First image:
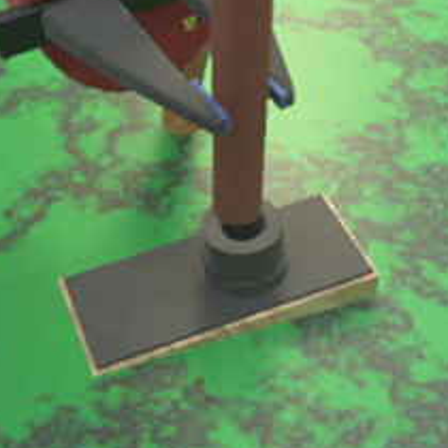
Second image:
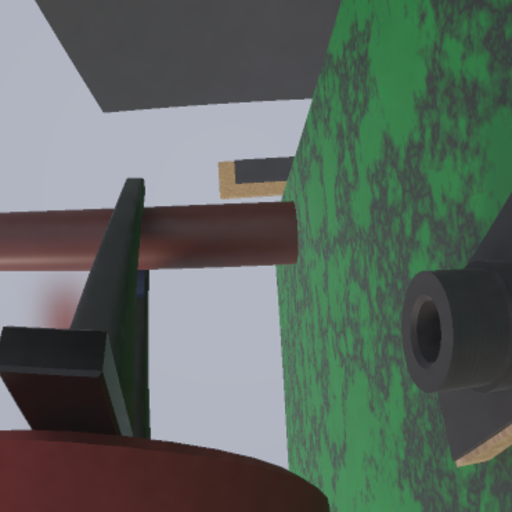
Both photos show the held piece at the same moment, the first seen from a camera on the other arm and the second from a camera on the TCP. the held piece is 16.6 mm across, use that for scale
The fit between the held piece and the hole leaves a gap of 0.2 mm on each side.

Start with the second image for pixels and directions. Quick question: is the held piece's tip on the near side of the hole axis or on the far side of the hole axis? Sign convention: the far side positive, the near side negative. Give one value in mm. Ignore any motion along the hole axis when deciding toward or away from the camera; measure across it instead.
6
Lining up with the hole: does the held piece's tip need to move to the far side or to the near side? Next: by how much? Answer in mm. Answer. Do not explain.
6 mm to the near side
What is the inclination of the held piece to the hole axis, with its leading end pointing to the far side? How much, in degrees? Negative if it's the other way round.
-5
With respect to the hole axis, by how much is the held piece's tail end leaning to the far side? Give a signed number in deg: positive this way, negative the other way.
5
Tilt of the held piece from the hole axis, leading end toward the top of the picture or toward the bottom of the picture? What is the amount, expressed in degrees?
2° up
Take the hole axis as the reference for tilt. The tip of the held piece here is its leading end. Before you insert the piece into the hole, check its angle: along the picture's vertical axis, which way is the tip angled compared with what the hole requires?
Up
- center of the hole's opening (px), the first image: [242, 223]
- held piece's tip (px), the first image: [237, 207]
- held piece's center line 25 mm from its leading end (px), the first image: [238, 145]
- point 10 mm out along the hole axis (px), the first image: [240, 204]
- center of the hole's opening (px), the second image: [424, 332]
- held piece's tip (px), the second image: [294, 232]
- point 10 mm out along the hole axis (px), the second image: [390, 334]
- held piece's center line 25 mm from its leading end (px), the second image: [198, 236]
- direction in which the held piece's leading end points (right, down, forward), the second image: [1.00, -0.04, -0.01]
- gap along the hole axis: 34 mm
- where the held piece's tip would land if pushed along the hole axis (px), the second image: [413, 231]
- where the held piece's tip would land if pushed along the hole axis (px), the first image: [243, 276]
